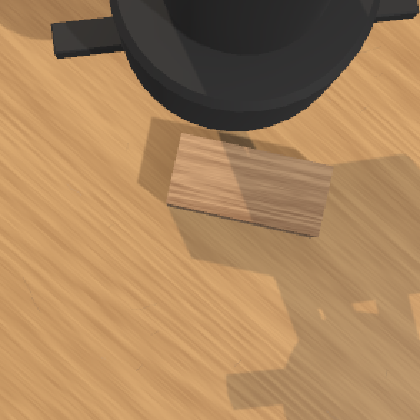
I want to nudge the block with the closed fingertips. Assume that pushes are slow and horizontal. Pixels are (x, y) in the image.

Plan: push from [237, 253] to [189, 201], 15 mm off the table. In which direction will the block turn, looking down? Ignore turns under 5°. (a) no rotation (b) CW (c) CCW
b
